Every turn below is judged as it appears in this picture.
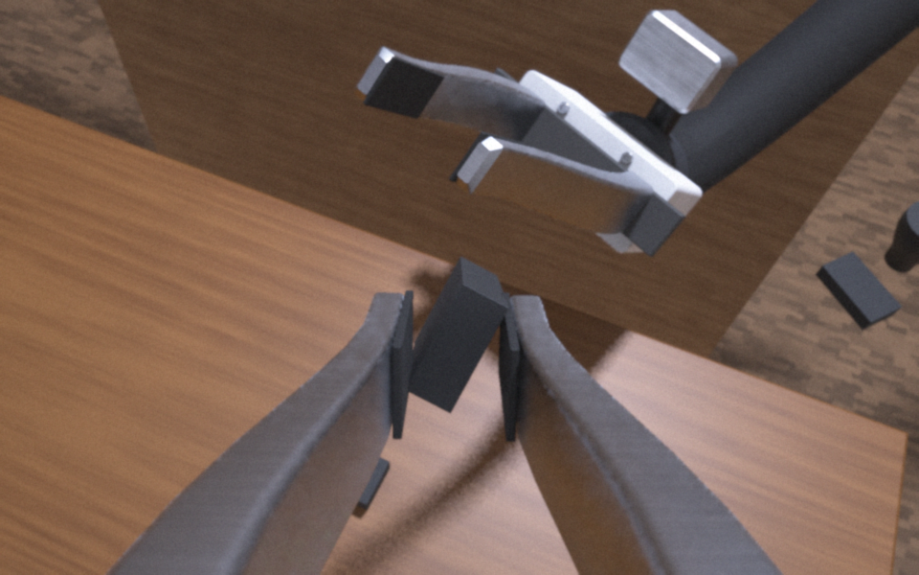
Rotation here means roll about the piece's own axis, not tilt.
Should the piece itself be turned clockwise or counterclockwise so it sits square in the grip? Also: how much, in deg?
Counterclockwise, 27°
